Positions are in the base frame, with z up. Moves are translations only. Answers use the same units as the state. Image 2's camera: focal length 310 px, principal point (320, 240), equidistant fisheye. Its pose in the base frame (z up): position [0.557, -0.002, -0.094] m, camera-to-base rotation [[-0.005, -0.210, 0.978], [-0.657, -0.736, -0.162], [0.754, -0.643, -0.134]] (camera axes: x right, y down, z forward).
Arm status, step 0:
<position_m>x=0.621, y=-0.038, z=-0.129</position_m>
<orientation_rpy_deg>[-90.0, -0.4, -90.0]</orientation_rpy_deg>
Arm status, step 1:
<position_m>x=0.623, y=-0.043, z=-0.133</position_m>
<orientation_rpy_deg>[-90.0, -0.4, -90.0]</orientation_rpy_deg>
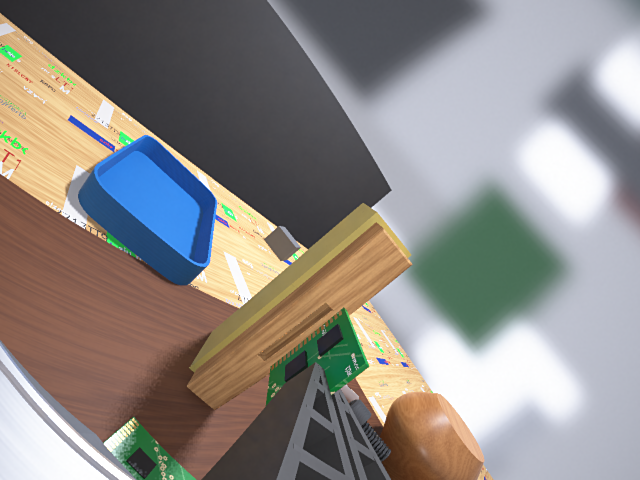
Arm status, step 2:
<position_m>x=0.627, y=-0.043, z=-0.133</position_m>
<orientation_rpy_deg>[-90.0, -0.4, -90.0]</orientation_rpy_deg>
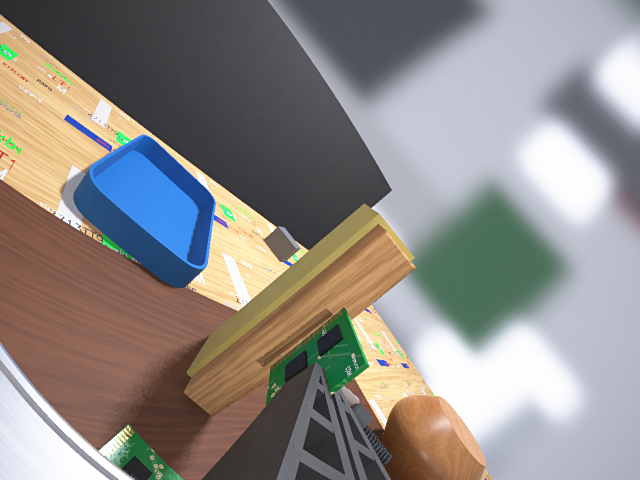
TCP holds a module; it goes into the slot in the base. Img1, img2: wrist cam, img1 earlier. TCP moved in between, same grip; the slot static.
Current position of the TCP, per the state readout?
x=0.627, y=-0.043, z=-0.133
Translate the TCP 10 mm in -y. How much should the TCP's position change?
x=0.000, y=-0.010, z=0.000
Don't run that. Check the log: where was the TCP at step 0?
x=0.621, y=-0.038, z=-0.129
